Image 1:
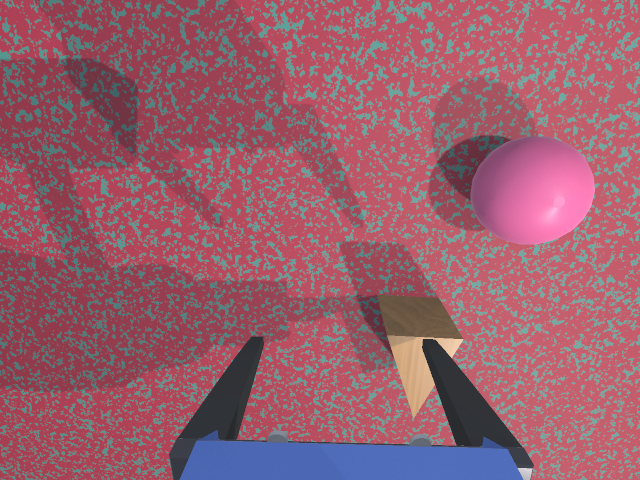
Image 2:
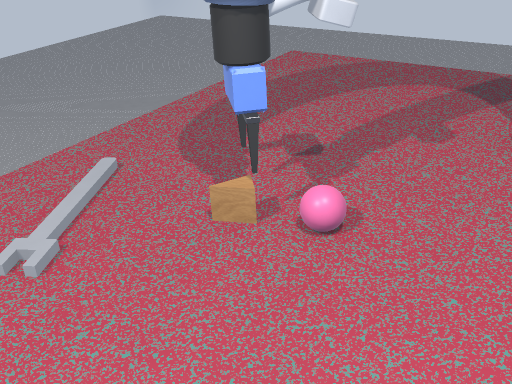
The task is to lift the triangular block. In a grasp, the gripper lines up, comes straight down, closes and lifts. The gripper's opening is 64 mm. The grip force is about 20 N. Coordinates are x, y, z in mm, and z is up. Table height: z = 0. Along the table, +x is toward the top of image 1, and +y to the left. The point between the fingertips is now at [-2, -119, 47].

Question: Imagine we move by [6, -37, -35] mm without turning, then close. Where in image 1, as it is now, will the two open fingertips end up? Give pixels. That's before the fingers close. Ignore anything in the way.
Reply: [350, 291] and [483, 293]

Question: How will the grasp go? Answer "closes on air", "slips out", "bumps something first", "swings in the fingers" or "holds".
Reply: closes on air

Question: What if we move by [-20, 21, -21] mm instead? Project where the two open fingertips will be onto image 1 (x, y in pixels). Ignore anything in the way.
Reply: [230, 351] and [364, 353]
